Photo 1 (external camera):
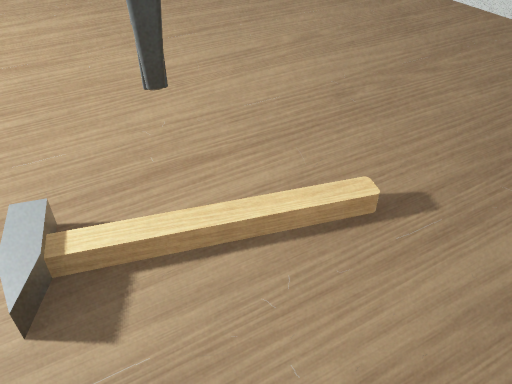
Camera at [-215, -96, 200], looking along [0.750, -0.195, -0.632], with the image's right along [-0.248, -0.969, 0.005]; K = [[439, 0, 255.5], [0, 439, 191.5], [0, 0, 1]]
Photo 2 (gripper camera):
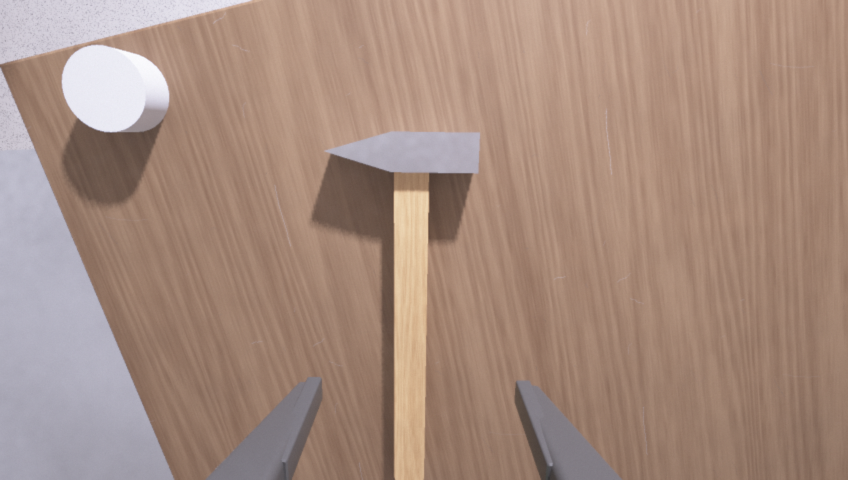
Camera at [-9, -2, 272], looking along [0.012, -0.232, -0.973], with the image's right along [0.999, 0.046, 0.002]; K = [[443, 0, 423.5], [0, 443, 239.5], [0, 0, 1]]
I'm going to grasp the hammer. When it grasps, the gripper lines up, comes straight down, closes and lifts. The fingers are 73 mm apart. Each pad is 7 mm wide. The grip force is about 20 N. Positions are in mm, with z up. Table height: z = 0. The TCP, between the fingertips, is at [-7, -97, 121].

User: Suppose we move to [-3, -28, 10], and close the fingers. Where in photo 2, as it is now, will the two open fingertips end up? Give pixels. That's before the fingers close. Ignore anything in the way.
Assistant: [370, 178] and [494, 181]

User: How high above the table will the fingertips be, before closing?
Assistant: 10 mm

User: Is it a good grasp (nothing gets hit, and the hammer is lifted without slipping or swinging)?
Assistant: Yes

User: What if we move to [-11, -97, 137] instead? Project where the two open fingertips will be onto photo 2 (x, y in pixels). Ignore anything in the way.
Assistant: [301, 412] and [512, 416]

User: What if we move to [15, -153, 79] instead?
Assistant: [385, 443] and [530, 445]

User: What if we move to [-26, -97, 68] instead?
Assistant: [306, 326] and [453, 329]

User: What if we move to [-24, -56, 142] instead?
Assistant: [249, 306] and [484, 309]
